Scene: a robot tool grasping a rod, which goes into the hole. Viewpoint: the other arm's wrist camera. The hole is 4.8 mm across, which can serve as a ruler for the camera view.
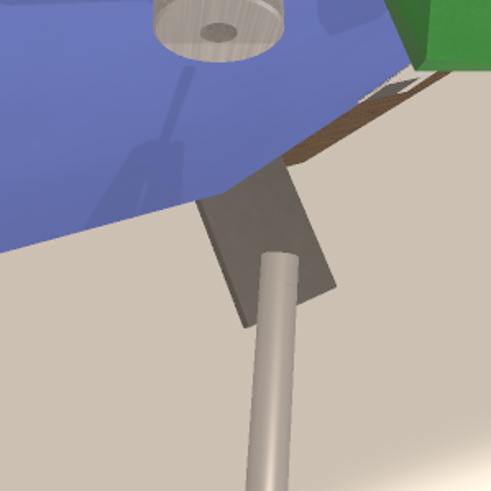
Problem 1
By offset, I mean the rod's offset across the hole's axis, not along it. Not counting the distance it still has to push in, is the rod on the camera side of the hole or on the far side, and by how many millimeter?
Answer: On the far side, 6.4 mm.
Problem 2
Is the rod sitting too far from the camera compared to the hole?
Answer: Yes
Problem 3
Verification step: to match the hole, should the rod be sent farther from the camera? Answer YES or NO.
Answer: NO
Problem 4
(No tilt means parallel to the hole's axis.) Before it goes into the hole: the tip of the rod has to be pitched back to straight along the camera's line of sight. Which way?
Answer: Toward the lens
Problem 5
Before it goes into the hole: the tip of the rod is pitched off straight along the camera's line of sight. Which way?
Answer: Away from the lens
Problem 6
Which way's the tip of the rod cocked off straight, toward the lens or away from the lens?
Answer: Away
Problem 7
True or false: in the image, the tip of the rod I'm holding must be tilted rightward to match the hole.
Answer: False
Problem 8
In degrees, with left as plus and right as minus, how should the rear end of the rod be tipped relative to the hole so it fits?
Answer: -6°
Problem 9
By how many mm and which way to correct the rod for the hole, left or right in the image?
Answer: 7.0 mm left
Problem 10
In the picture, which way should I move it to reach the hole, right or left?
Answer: left
